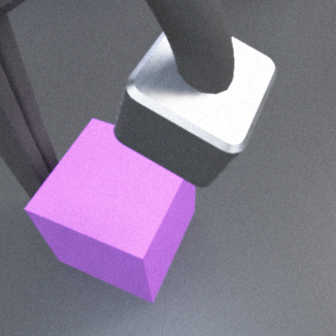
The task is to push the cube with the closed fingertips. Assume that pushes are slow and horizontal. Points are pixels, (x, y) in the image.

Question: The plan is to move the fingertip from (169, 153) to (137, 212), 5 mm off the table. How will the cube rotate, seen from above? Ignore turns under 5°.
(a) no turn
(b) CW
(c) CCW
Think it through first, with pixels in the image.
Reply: In the image, it goes mostly down.
The center of mass is at (122, 210). Projected to the push's height, it's at (128, 230).
The push's line passes through the center of mass.
Pushing down, through the center of mass, slides it with almost no turn.
Answer: a
